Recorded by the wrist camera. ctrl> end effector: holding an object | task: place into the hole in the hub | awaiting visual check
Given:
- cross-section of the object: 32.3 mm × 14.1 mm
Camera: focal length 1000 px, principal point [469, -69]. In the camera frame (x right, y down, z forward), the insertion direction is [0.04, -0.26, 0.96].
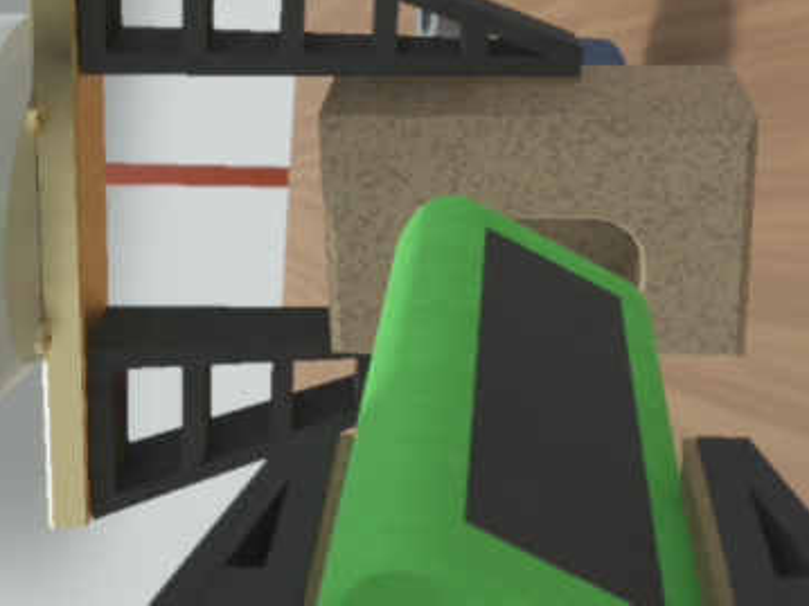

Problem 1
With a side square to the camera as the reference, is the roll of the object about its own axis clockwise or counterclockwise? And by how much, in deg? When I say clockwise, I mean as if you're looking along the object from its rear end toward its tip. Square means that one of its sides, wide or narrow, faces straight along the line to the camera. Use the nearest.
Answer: Clockwise, 30 deg
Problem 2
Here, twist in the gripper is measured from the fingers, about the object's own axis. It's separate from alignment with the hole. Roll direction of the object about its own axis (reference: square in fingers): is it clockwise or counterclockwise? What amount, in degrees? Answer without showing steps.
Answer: Clockwise, 30 deg
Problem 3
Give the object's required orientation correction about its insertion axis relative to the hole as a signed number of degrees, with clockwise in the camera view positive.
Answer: -30°
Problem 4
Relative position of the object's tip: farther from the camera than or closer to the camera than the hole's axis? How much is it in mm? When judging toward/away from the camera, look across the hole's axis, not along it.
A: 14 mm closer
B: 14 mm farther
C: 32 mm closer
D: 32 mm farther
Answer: A
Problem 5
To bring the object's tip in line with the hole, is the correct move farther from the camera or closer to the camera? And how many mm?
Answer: Farther, 14 mm
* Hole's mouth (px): [522, 271]
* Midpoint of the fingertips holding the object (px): [516, 463]
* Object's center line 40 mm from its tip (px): [521, 563]
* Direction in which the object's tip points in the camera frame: [0.06, -0.26, 0.96]
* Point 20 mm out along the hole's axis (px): [523, 362]
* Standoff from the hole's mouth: 23 mm
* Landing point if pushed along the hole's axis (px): [521, 186]
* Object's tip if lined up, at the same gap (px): [524, 378]
